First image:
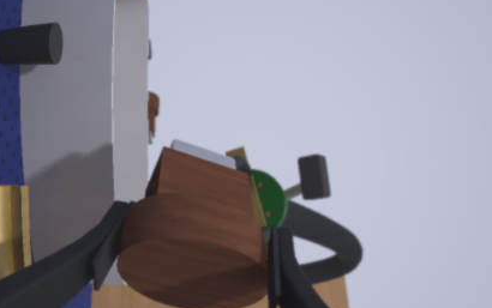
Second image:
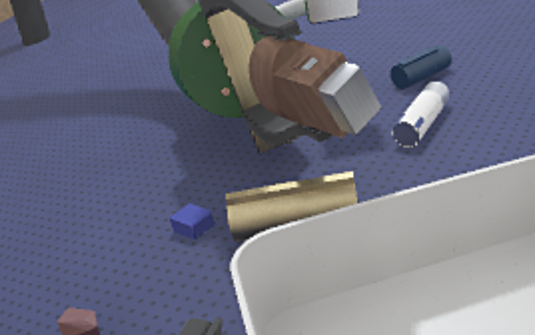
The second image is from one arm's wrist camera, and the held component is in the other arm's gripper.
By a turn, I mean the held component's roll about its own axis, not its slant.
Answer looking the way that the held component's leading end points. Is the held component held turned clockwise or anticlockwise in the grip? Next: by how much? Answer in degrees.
Clockwise, 18°
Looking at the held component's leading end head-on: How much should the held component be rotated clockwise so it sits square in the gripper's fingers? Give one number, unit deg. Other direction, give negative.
18
